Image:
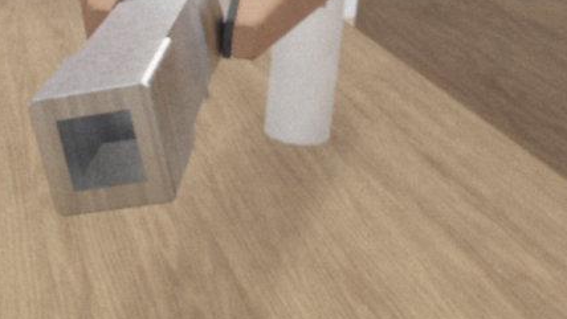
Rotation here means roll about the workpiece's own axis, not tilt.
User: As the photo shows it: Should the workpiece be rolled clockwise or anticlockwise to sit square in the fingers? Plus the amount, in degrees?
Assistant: 17.5 degrees clockwise
